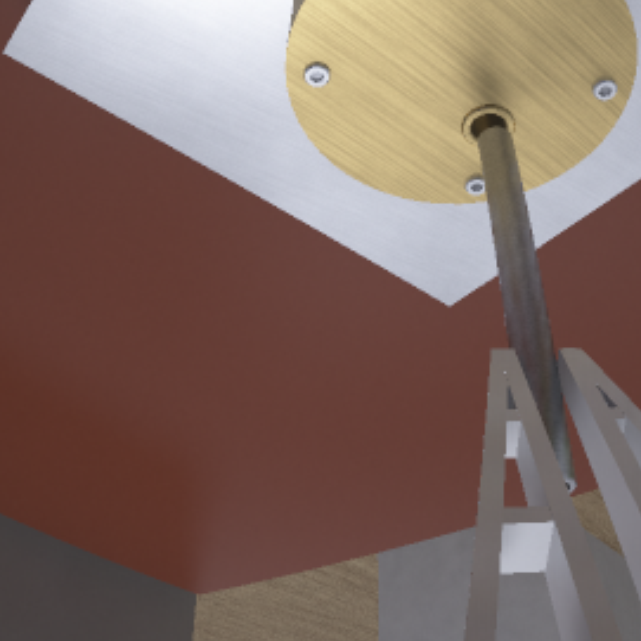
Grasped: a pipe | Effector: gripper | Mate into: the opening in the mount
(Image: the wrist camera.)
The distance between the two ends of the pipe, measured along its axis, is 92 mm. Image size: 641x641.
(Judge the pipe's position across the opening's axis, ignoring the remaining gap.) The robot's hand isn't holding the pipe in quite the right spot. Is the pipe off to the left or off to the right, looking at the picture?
It's off to the right.
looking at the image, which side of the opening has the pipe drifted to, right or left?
right
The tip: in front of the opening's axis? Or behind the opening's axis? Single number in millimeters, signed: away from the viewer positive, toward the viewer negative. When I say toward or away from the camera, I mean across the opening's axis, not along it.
-4
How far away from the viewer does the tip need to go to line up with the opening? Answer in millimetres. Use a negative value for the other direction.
4
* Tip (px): (495, 140)
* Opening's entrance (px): (488, 128)
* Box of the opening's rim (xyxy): [471, 114, 506, 142]
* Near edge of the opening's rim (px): (486, 115)
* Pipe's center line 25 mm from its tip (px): (508, 211)
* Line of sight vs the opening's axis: 39°
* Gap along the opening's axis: 10 mm
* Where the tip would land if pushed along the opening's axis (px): (490, 116)
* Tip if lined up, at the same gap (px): (493, 153)
